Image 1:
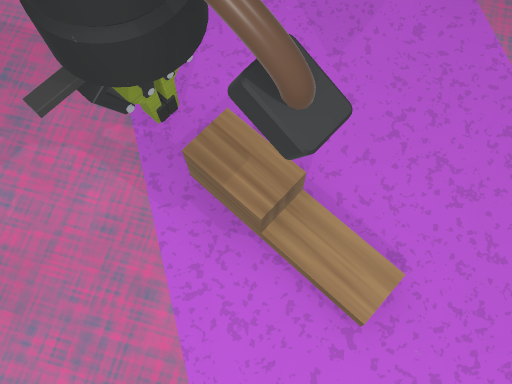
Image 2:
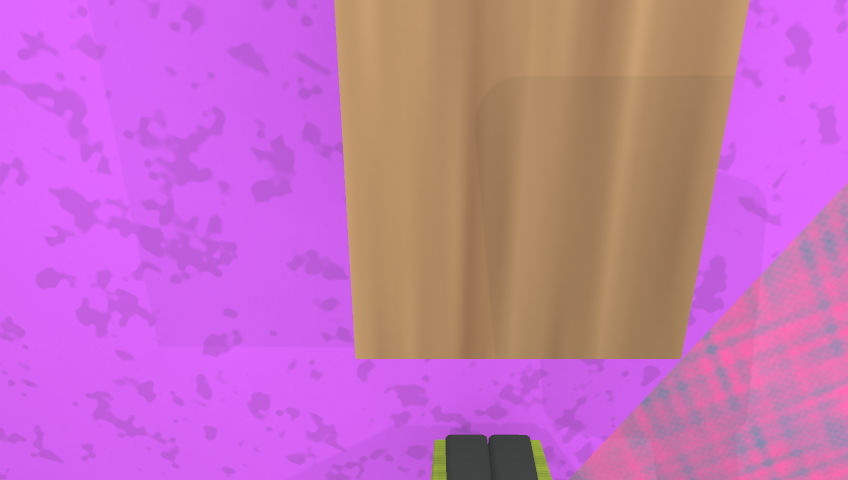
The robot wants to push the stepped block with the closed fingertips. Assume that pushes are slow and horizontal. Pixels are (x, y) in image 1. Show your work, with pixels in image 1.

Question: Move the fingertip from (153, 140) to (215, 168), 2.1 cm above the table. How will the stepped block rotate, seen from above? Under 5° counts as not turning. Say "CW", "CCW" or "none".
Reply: Center of mass: (268, 196)
Looking along the push, its line passes 0.1 cm left of the center of mass.
That leaves almost no lever to turn it.
Answer: none
